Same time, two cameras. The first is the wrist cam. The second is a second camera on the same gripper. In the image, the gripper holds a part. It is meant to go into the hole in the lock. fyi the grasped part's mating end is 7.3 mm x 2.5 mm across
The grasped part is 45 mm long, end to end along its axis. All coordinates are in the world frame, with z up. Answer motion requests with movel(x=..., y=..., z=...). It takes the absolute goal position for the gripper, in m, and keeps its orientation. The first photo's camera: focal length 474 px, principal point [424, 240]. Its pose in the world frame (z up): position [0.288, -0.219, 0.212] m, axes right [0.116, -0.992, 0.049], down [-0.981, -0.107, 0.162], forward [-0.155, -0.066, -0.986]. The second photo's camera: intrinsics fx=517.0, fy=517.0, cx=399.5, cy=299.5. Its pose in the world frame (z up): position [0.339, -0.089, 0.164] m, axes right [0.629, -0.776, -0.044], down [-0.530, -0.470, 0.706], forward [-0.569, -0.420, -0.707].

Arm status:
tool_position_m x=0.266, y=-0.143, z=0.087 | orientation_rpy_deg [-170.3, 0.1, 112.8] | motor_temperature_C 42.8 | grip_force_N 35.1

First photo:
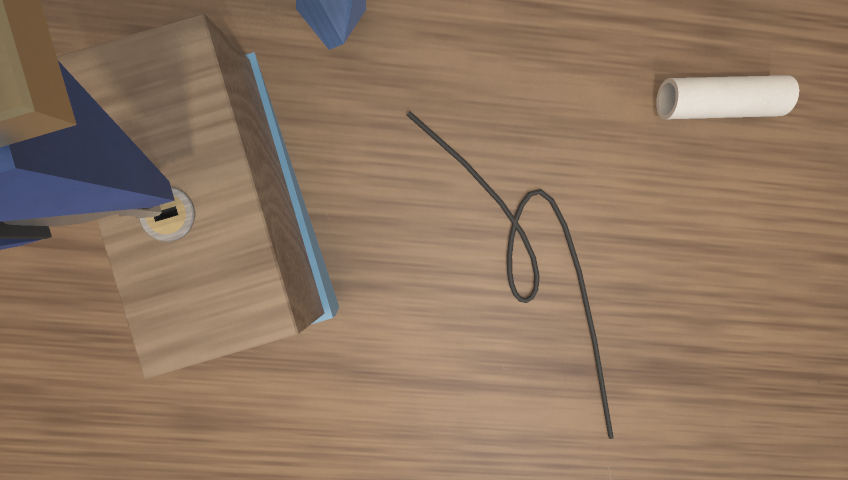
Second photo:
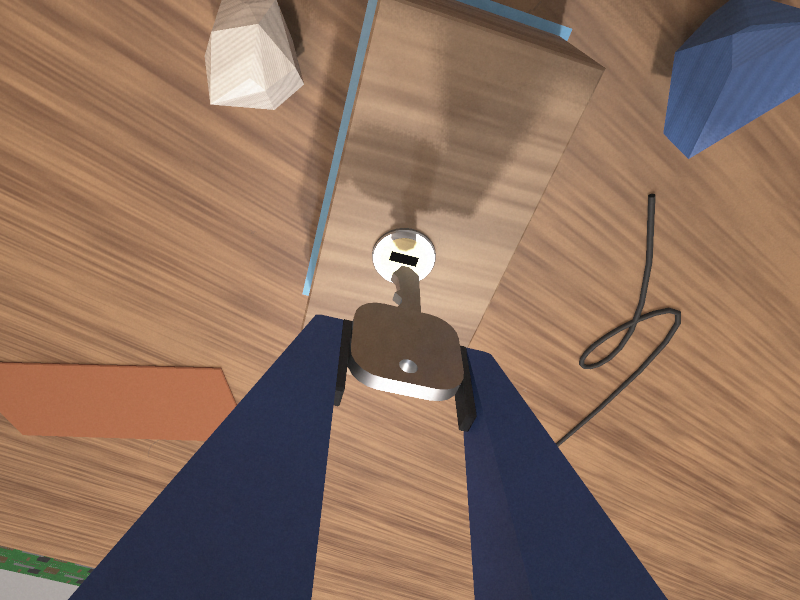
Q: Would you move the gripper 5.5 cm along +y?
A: movel(x=0.266, y=-0.088, z=0.087)
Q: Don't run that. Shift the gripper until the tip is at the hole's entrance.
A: movel(x=0.265, y=-0.143, z=0.081)
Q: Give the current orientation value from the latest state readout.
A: [-170.3, 0.1, 112.8]
